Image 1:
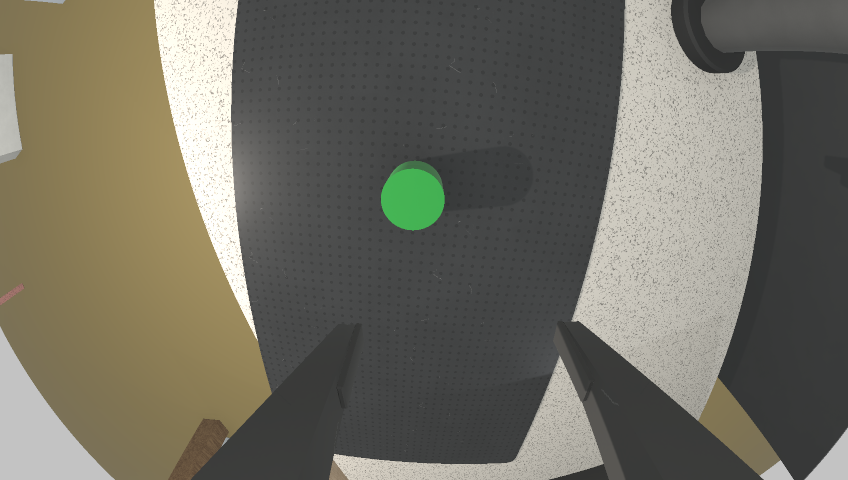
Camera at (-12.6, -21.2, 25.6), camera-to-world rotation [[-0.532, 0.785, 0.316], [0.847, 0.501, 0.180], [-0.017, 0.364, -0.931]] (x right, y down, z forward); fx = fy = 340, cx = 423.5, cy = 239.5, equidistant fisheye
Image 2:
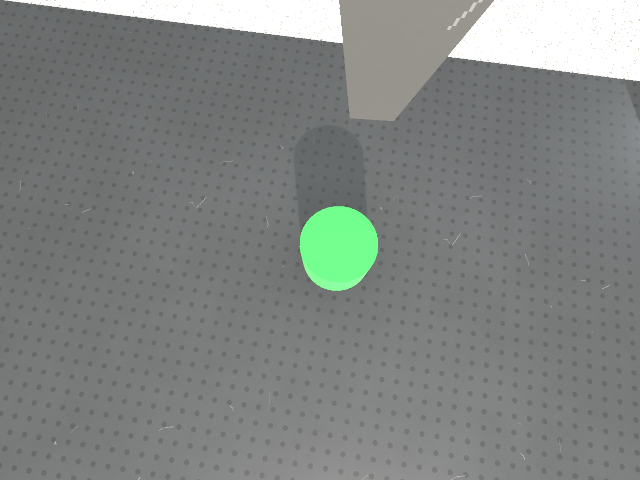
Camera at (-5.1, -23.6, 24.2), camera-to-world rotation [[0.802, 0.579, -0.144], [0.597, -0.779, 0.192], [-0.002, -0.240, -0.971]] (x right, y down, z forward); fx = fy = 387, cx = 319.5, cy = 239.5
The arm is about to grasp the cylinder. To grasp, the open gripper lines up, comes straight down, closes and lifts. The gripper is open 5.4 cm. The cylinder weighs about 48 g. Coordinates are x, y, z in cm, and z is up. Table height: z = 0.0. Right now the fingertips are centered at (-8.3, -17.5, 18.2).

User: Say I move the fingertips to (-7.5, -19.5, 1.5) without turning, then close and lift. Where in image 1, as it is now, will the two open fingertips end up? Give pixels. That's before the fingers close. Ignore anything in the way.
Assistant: (375, 186) and (449, 186)

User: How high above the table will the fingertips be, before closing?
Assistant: 1.5 cm

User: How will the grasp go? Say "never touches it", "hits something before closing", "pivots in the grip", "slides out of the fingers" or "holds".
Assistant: holds

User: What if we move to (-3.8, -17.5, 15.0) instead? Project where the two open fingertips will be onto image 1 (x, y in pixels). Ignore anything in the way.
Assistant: (329, 356) and (458, 360)

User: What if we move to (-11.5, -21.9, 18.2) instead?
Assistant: (266, 147) and (501, 141)

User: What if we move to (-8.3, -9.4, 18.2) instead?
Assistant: (565, 420) and (676, 398)
